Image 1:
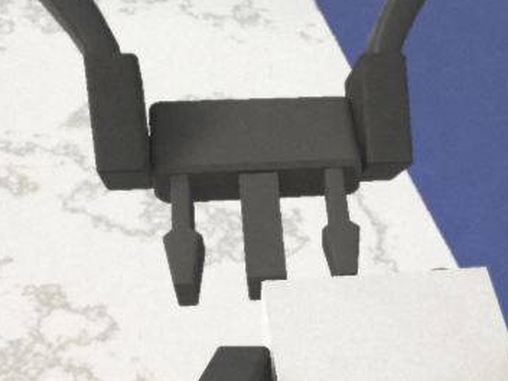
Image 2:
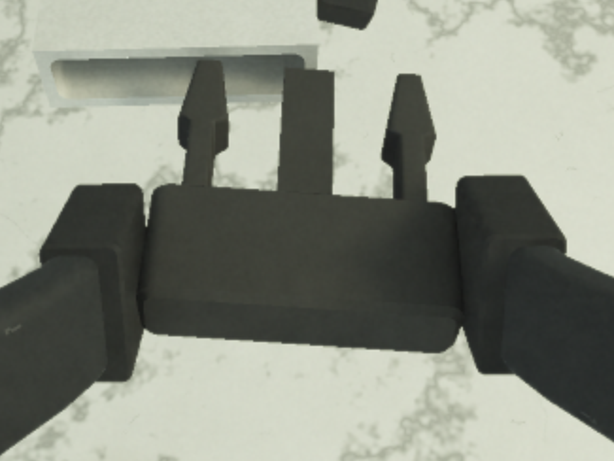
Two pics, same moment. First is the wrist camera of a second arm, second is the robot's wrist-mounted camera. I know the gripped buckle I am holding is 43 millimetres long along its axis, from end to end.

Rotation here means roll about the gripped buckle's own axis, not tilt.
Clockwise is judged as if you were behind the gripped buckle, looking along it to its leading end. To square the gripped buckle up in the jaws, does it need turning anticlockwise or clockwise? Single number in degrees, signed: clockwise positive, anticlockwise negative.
-4

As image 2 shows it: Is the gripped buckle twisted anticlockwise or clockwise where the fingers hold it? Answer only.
clockwise
